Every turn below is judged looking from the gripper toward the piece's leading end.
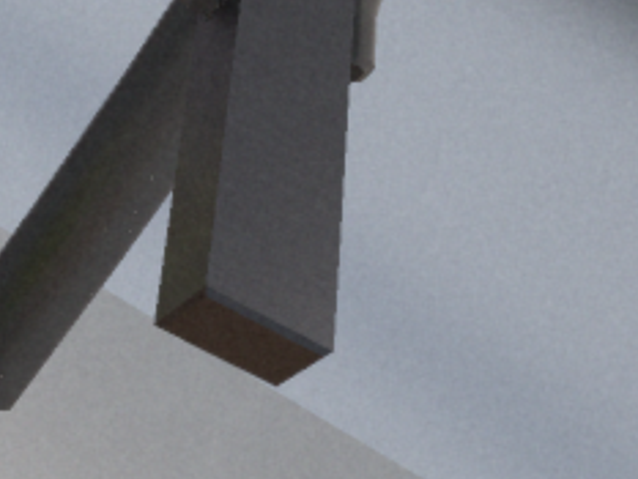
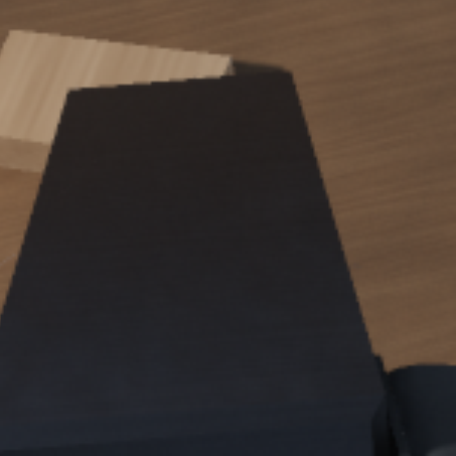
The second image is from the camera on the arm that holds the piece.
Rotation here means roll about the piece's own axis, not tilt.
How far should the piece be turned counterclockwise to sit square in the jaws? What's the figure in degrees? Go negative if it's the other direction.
-5
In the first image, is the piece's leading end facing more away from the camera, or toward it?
Toward
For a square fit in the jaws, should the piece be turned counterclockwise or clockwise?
Clockwise
